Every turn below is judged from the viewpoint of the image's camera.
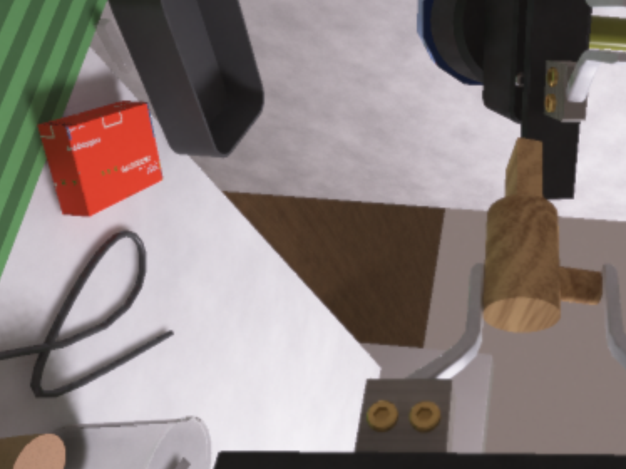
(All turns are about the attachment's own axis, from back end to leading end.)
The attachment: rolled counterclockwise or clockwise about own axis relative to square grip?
Clockwise
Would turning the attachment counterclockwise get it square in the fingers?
Yes
